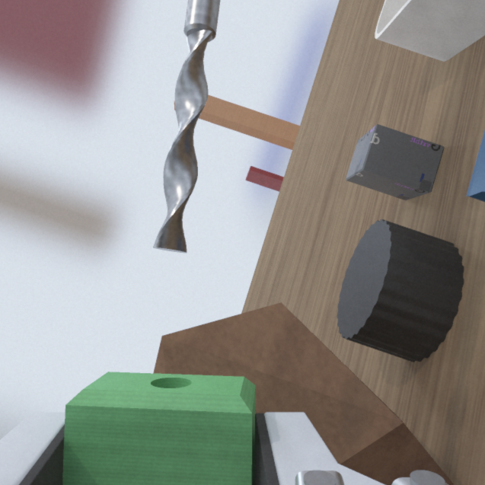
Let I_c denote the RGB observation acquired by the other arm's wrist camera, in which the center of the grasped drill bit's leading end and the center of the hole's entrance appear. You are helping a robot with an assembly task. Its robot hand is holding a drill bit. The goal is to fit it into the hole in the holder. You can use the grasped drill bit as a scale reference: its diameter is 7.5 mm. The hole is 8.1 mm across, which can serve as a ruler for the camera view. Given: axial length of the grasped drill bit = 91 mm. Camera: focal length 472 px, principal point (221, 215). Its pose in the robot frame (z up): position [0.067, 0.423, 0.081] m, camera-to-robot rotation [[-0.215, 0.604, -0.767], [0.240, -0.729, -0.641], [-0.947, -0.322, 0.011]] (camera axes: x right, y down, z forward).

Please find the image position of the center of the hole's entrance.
(171, 382)
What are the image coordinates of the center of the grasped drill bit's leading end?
(170, 250)
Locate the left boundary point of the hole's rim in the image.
(150, 383)
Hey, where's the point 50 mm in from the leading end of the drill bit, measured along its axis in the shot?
(199, 36)
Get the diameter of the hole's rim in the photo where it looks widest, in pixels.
41 px
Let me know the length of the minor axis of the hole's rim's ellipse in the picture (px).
11 px
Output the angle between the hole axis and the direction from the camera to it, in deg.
76°
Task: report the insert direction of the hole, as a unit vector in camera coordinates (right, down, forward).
[-0.01, 1.00, -0.09]
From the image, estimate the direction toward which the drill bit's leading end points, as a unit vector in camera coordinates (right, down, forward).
[-0.11, 0.97, -0.20]
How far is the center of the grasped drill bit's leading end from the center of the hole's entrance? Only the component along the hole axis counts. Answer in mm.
26.1 mm
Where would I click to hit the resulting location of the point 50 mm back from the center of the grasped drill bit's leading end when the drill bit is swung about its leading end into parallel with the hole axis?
(174, 21)
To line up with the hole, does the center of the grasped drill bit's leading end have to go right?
yes
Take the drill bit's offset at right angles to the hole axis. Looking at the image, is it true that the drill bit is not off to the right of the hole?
Yes
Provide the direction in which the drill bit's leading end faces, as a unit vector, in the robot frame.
[0.77, -0.60, -0.21]
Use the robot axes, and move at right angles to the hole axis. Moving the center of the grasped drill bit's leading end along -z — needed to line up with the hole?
yes
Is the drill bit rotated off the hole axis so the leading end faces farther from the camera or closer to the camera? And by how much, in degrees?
closer, 6°
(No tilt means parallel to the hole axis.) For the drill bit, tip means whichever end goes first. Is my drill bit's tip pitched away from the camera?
No.
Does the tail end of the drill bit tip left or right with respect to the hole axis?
right
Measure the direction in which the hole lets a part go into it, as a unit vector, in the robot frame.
[0.67, -0.67, -0.31]
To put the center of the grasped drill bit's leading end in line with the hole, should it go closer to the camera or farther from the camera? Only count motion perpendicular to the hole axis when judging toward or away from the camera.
closer
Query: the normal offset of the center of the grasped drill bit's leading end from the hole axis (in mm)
3.4 mm
